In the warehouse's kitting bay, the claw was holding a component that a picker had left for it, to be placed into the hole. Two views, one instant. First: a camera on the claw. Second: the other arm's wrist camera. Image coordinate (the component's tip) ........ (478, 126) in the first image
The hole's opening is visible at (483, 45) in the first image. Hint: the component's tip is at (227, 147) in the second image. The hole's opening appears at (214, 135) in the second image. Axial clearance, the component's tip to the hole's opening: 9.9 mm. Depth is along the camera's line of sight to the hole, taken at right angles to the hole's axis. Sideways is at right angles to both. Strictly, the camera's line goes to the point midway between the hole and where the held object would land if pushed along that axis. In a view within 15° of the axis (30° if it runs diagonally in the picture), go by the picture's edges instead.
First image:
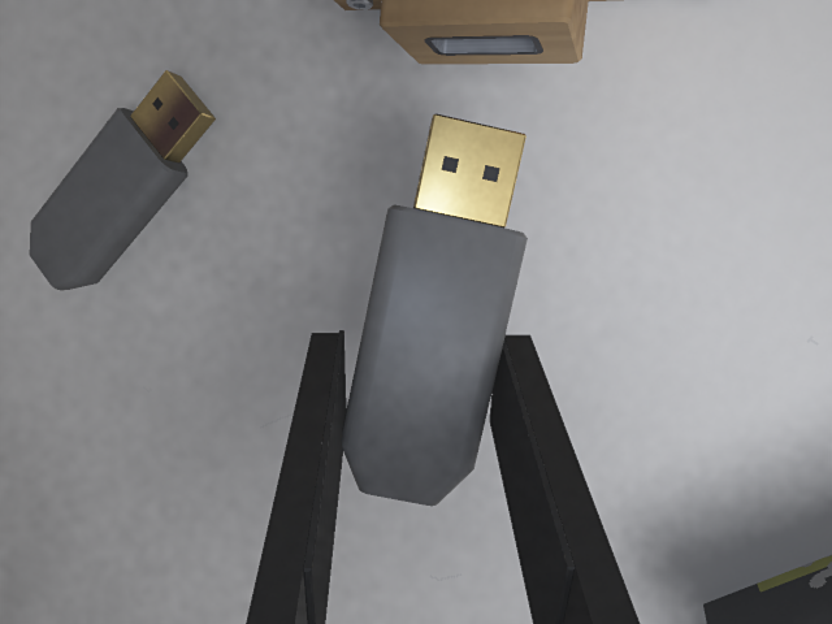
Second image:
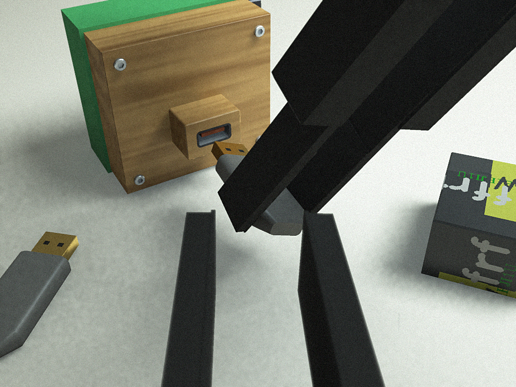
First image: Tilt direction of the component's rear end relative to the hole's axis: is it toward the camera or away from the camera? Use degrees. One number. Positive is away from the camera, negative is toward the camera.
+1.2

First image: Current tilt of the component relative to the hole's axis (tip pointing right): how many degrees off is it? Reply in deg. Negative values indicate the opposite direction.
+6.8

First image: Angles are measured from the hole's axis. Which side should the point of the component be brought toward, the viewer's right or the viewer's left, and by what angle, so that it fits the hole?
The viewer's left, 6.8°

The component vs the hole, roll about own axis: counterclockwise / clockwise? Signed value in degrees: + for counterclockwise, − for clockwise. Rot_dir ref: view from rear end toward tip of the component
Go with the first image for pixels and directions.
-21.6

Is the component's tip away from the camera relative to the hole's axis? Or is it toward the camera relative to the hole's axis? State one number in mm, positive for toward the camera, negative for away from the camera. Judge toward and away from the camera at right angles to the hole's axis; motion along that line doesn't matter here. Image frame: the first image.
-0.1
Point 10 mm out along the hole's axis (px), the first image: (475, 126)
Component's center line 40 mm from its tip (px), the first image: (413, 424)
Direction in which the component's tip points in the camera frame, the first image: [0.21, -0.97, -0.12]
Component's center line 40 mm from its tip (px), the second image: (273, 210)
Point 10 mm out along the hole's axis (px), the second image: (226, 147)
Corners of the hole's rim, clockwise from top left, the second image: (198, 134), (228, 124), (229, 136), (199, 146)
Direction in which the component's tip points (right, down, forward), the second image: [-0.39, -0.55, 0.74]
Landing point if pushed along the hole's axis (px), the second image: (214, 135)
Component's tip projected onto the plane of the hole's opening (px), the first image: (486, 46)

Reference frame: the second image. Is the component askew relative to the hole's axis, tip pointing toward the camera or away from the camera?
Away
